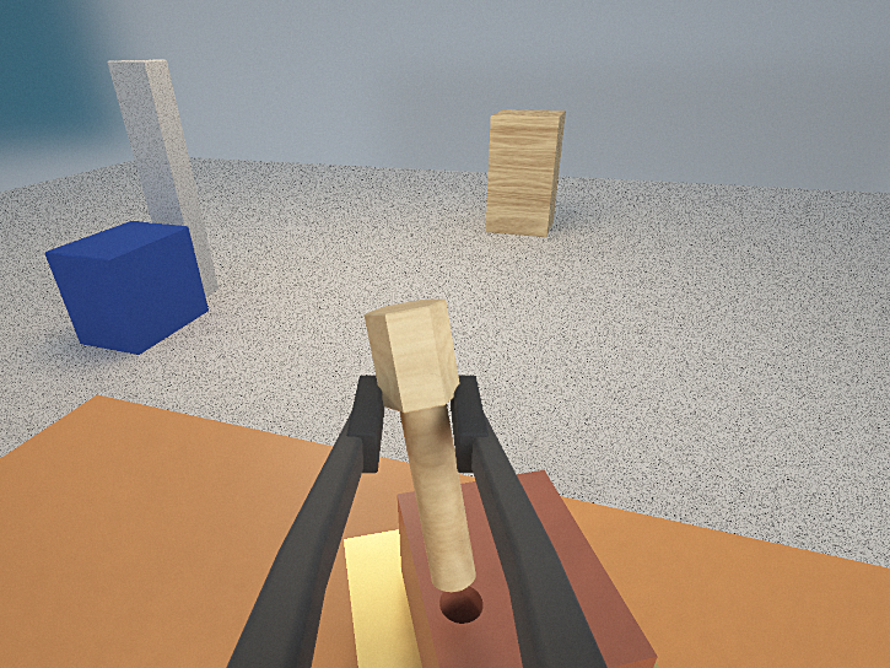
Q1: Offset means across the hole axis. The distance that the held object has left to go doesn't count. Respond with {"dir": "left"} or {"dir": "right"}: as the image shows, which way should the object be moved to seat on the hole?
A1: {"dir": "right"}
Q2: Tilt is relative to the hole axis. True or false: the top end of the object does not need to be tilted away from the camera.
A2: True
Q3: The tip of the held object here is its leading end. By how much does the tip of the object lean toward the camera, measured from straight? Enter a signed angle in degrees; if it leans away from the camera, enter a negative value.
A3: 17°
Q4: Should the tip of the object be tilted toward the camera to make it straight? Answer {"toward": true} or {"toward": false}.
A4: {"toward": false}
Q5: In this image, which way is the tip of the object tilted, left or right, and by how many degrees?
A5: Right, 10 degrees
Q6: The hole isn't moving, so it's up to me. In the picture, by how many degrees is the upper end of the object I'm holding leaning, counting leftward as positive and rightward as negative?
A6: 10°
